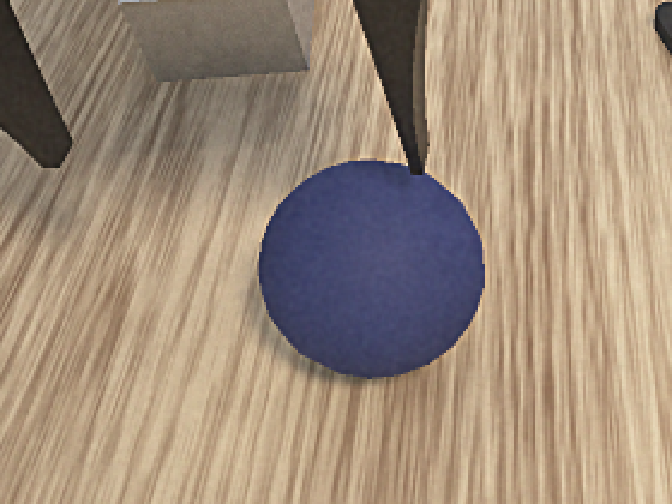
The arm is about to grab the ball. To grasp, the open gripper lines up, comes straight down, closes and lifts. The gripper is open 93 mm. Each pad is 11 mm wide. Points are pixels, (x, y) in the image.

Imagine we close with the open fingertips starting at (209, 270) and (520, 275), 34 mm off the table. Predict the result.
It's held firmly, and lifts cleanly.
